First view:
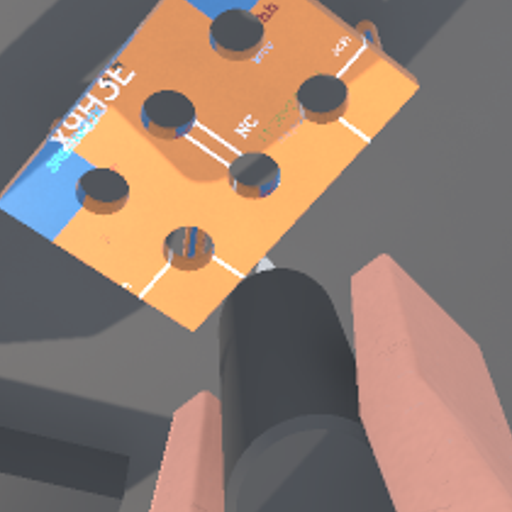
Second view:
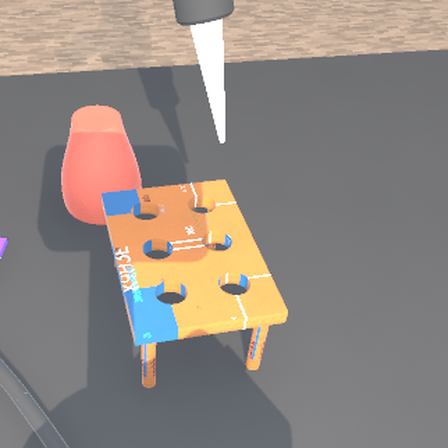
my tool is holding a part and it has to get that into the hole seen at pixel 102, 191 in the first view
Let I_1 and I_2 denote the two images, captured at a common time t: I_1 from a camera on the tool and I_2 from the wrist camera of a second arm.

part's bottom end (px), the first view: [264, 262]
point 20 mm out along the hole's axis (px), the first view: [87, 244]
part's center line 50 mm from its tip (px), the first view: [285, 362]
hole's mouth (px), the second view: [171, 292]
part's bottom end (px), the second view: [222, 141]
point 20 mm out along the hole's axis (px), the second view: [172, 246]
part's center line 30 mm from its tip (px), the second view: [208, 37]
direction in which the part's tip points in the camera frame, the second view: [0.19, 0.79, 0.58]
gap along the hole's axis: 37.8 mm
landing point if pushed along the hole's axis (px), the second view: [212, 234]
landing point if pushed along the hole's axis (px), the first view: [264, 160]
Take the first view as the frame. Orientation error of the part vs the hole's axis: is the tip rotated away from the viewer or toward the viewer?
away
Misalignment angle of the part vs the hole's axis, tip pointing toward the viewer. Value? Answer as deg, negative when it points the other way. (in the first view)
-19
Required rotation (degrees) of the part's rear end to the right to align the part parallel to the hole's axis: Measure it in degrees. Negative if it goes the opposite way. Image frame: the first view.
0
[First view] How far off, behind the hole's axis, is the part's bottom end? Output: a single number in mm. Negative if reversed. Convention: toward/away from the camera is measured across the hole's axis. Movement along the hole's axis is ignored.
-11.6
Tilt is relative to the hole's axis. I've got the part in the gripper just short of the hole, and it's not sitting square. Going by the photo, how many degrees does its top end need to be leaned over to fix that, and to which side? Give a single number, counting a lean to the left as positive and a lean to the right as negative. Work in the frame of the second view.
-14°
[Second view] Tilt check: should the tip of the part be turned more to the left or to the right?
left
